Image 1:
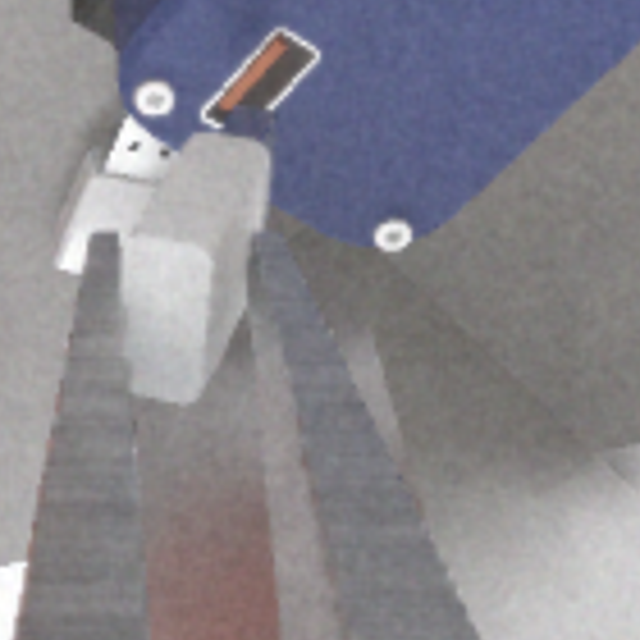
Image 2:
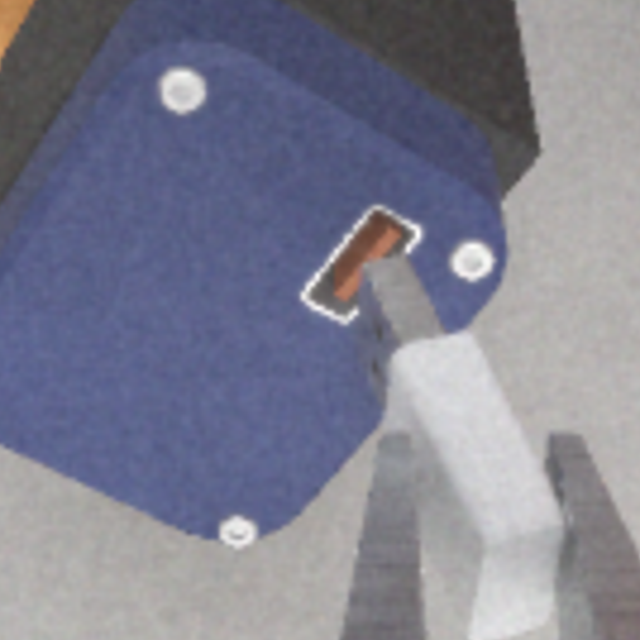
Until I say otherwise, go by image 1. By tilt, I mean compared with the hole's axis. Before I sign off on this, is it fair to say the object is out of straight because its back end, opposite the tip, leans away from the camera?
No
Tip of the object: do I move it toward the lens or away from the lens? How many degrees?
Toward the lens, 16°
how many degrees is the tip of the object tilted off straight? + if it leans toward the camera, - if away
-16°
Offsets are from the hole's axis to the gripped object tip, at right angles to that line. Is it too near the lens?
No
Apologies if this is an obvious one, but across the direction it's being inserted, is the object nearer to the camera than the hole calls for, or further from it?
further
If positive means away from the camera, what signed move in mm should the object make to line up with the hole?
-2.1 mm
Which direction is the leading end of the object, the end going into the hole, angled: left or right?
right
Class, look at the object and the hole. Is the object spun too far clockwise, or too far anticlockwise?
anticlockwise
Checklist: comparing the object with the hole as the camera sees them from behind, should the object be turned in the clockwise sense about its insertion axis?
Yes
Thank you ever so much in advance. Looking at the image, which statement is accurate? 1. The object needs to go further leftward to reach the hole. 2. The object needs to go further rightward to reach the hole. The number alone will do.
2
